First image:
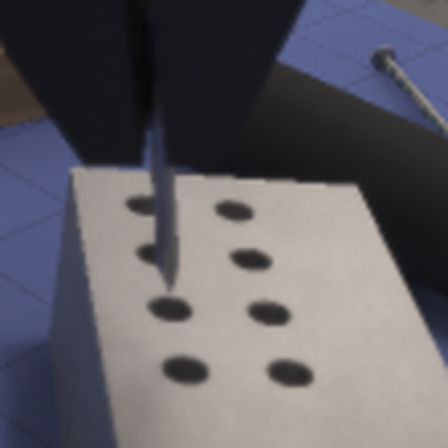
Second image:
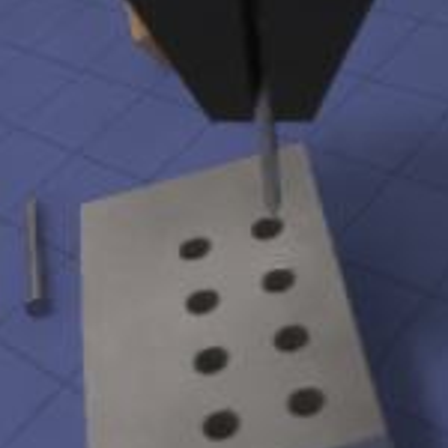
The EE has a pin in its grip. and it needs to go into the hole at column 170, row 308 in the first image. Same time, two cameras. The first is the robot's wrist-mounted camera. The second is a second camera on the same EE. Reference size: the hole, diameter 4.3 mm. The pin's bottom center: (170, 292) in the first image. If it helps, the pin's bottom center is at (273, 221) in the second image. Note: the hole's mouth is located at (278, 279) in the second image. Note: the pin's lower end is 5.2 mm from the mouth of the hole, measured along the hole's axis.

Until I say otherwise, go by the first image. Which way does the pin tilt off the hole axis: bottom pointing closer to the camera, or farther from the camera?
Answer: farther
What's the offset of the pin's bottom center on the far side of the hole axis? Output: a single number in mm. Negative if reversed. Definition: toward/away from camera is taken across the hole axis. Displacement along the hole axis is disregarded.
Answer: -5.2
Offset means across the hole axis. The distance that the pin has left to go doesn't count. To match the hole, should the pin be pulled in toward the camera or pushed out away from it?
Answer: Pushed out
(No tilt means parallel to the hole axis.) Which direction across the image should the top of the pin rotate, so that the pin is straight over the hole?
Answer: Right
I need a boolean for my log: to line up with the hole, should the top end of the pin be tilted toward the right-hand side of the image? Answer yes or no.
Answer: yes
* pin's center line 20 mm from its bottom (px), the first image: (159, 107)
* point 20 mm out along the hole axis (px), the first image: (202, 128)
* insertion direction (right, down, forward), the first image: [-0.21, 0.90, 0.39]
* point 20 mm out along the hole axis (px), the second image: (235, 160)
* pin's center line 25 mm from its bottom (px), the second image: (263, 47)
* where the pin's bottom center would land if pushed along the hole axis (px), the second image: (283, 249)
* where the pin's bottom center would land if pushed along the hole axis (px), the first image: (162, 337)
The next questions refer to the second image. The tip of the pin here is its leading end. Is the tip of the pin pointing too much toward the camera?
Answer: Yes
